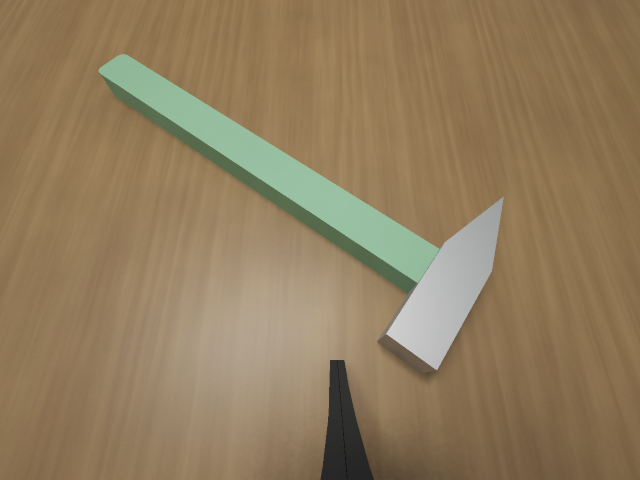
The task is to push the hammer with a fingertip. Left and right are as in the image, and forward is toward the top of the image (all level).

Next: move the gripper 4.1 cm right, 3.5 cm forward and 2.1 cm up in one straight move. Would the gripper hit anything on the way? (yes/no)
yes
